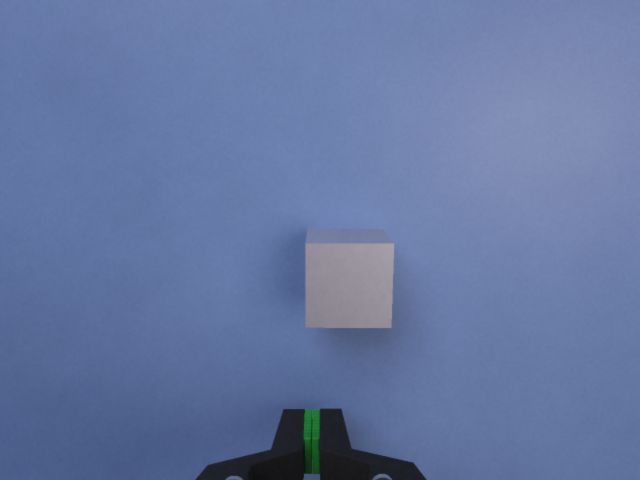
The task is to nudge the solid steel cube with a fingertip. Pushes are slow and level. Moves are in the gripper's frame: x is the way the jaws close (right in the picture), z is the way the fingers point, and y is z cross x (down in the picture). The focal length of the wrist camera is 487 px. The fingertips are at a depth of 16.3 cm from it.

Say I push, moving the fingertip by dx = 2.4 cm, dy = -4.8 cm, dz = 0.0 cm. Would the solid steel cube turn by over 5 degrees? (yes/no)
yes

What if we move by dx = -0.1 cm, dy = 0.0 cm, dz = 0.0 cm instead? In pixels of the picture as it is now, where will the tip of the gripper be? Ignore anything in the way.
(310, 425)

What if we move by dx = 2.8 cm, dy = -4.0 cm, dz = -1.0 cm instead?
(404, 321)
